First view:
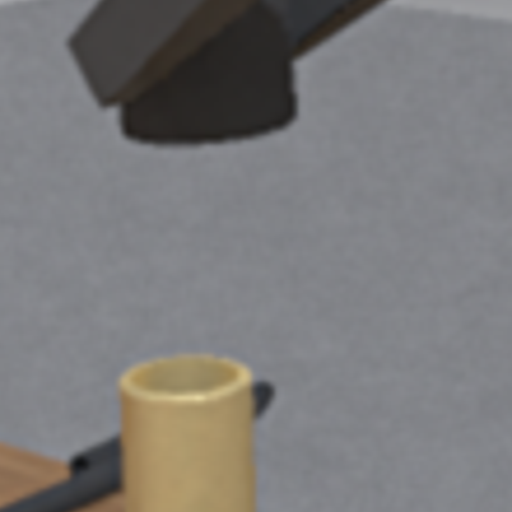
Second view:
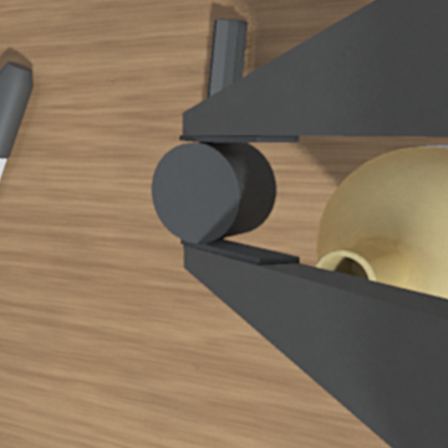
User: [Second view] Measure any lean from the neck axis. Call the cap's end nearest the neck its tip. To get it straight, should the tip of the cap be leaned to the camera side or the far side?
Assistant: Lean it 3° to the far side.
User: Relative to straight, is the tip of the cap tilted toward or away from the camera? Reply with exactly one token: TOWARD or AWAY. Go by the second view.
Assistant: TOWARD
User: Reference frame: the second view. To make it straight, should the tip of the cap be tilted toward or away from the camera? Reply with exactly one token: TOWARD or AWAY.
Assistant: AWAY
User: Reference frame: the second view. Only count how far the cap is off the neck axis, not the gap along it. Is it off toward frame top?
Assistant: Yes
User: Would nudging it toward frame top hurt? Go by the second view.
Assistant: Yes
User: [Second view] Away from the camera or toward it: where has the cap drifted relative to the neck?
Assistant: Away from it
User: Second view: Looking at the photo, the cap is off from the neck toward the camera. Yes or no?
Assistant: No
